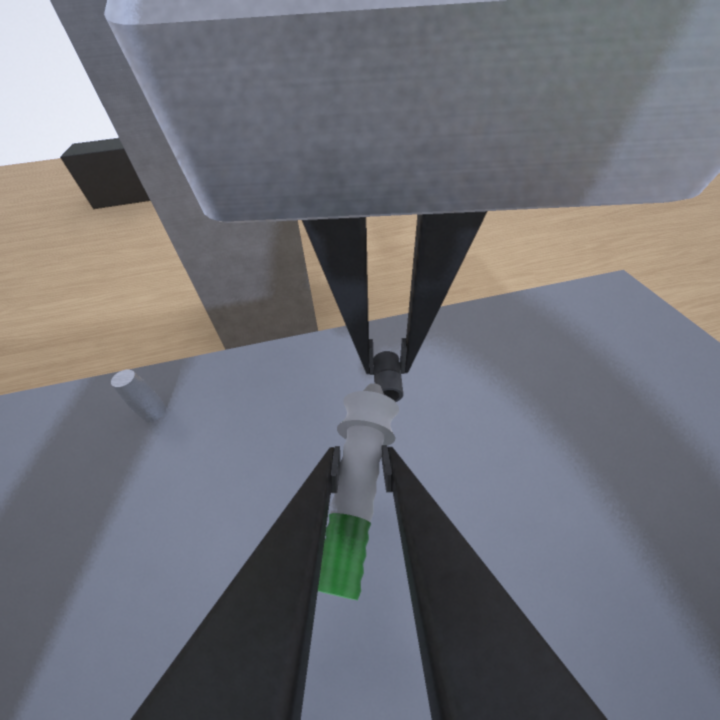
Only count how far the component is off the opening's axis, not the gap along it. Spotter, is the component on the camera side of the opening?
Yes

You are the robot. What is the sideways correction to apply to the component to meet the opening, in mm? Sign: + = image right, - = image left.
+7 mm

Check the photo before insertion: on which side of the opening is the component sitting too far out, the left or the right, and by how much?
The left, 7 mm

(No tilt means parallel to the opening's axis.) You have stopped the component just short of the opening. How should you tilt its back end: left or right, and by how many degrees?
Right, 12°

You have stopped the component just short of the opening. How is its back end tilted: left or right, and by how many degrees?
Left, 12°

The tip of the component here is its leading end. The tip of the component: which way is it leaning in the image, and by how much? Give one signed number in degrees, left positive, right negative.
-12°

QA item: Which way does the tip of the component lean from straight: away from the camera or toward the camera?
The tip leans 3° toward the camera.
